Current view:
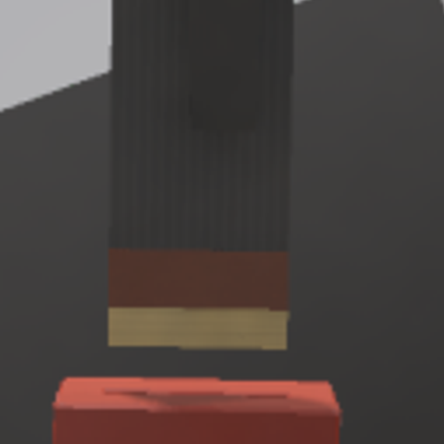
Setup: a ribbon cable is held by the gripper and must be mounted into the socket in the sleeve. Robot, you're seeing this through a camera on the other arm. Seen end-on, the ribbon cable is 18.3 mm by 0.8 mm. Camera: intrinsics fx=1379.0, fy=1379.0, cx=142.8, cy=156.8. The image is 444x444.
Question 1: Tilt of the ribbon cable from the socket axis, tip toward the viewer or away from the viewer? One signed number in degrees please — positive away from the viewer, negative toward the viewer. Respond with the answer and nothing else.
0

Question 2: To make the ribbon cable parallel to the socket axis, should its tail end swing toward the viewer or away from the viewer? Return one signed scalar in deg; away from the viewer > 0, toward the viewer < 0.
0

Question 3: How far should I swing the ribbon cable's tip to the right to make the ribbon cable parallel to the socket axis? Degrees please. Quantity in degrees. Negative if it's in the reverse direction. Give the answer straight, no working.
0
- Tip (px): (197, 346)
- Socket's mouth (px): (196, 392)
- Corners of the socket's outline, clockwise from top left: (106, 388), (287, 392), (288, 396), (105, 391)
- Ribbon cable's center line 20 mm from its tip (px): (200, 152)
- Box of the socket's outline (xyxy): [105, 388, 288, 396]
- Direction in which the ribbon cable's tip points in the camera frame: [-0.01, 1.00, 0.09]
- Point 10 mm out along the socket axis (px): (198, 296)
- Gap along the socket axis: 4.8 mm
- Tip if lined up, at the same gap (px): (197, 346)
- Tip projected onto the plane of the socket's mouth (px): (196, 392)
